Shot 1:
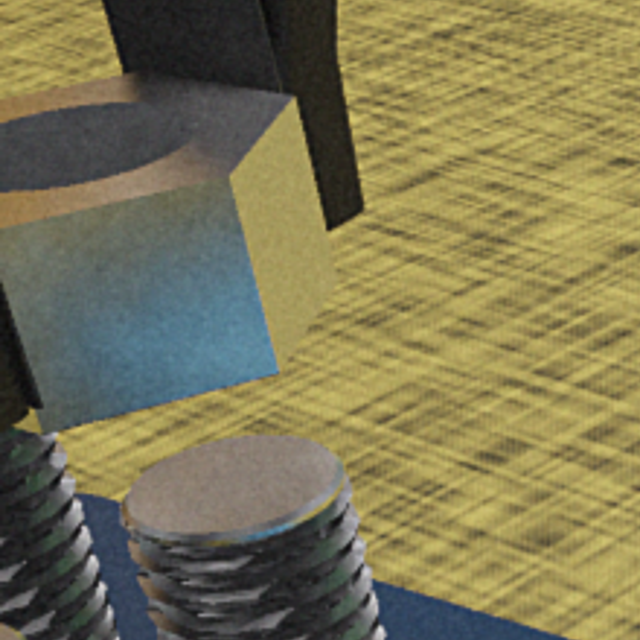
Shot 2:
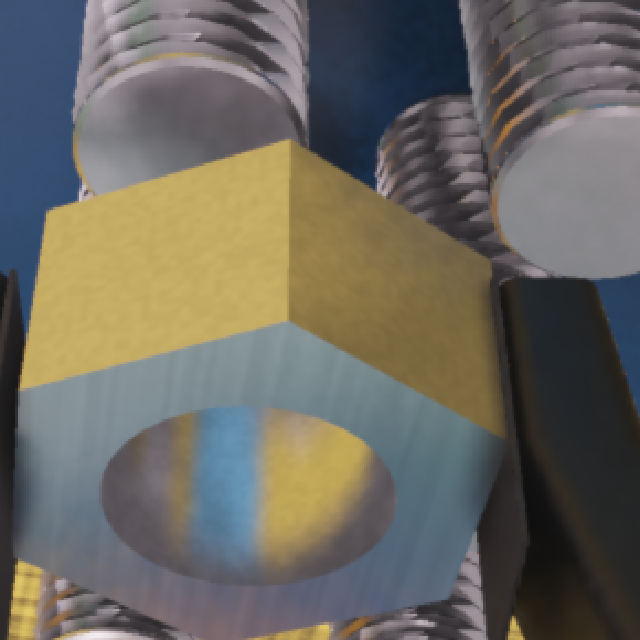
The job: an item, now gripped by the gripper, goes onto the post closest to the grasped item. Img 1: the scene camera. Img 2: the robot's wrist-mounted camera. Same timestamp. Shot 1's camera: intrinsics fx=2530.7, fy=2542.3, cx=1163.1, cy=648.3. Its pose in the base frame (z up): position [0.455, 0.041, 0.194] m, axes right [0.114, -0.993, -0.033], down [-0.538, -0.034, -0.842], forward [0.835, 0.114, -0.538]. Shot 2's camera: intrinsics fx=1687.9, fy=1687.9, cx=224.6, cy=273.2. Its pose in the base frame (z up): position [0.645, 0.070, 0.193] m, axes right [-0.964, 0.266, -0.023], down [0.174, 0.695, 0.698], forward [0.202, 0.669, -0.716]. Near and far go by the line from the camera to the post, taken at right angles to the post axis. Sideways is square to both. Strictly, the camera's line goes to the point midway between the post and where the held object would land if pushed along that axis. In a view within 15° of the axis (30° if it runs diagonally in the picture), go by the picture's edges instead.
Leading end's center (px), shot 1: (122, 338)
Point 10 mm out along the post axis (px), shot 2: (185, 224)
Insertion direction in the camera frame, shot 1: [0.03, 0.84, 0.54]

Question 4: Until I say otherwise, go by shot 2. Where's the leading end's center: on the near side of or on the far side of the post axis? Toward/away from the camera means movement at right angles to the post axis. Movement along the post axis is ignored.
Far side
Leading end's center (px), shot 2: (253, 320)

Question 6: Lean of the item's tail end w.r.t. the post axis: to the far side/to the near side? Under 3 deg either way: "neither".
neither
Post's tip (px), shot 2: (189, 155)

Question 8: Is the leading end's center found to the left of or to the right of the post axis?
Right
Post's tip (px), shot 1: (232, 482)
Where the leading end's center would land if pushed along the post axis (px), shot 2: (255, 178)
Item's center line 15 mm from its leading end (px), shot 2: (249, 450)
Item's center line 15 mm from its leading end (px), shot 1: (81, 198)
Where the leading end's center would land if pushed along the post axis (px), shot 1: (169, 506)
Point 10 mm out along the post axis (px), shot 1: (210, 398)

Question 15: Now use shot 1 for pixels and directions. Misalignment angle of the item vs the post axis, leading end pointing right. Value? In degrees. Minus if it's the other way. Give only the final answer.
0
